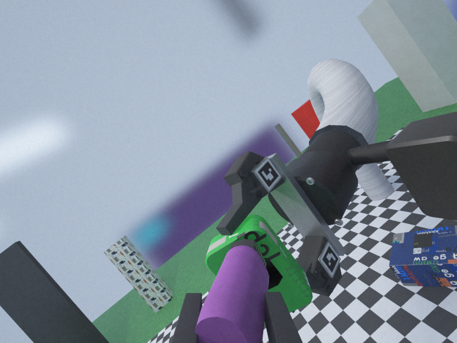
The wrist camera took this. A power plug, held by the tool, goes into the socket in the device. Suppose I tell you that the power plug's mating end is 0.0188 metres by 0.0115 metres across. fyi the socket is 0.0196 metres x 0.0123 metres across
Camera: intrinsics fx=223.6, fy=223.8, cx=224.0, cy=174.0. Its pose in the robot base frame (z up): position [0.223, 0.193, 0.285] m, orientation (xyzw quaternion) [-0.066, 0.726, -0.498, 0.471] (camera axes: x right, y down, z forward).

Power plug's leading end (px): (250, 255)
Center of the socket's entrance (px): (265, 272)
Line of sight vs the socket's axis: 39 deg
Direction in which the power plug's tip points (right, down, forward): [0.26, -0.21, 0.94]
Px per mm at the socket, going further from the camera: 1.6
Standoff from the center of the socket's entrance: 3 mm
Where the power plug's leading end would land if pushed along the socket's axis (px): (250, 251)
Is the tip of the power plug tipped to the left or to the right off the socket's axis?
Right
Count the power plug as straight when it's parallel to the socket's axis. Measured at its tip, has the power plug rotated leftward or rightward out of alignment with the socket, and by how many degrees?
Rightward, 8°
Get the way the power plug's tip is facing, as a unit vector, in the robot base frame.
[0.49, -0.87, -0.06]
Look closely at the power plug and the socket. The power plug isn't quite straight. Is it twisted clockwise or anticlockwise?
clockwise
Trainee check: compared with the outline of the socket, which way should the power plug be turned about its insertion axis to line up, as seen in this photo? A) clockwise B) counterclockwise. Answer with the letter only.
B
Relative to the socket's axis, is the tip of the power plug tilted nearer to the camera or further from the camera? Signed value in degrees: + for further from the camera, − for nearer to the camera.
4
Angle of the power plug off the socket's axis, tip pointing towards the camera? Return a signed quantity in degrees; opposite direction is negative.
-4
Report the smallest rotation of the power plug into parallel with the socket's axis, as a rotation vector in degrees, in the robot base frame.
[-7, -4, 4]
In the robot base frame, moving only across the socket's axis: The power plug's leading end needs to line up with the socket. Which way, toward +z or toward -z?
-z
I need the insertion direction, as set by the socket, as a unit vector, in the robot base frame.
[0.55, -0.83, 0.08]
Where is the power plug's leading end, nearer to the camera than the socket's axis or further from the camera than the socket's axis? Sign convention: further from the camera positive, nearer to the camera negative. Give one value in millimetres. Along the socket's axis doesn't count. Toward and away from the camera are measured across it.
-13
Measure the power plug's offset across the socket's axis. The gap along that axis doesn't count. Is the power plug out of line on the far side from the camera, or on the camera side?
On the camera side, 13 mm.
